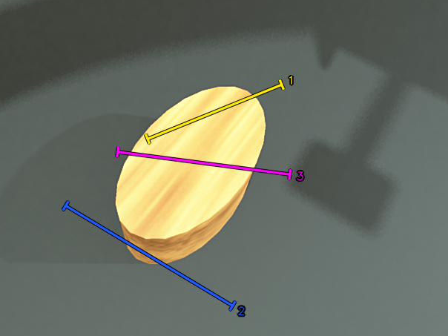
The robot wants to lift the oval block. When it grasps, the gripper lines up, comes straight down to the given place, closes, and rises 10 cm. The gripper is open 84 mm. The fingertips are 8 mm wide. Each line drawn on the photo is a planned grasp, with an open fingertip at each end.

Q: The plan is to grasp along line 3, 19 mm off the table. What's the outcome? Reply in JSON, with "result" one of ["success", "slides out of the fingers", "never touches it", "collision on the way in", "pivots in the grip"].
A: {"result": "success"}
